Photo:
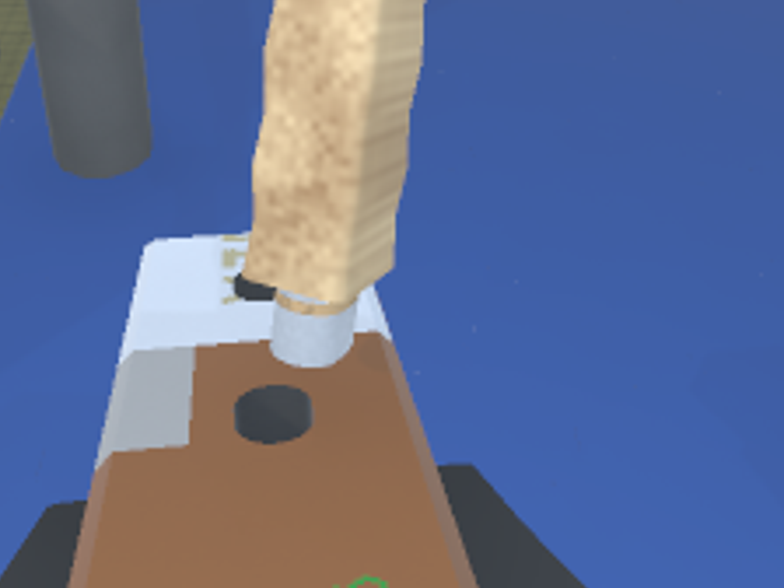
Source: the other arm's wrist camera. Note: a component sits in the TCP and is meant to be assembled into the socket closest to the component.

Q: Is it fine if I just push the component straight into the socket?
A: Not yet. Tilt the component's tail end 8.6 deg to the left and 3.4 deg nearer to the camera, pivoting on its leading end. Turn it 30.8 deg anticlockwise, as seen from its tail end. Shift the component 3.9 mm to the left and 0.9 mm nearer to the camera. Then push it straight in.
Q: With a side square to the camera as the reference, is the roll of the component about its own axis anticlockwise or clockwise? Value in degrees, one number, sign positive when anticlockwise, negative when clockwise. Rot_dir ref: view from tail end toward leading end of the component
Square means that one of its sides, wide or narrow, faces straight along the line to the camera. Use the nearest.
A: -23.1
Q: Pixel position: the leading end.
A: [311, 347]
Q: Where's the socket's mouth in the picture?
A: [273, 412]
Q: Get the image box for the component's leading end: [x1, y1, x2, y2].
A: [271, 329, 349, 367]
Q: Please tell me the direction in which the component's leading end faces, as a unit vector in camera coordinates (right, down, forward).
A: [-0.12, 0.97, 0.21]
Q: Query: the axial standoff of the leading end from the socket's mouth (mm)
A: 6.2 mm
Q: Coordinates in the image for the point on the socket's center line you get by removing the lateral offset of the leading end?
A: [270, 354]
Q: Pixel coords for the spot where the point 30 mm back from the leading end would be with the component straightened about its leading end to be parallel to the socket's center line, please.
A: [298, 35]
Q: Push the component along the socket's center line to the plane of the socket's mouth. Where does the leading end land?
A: [313, 404]
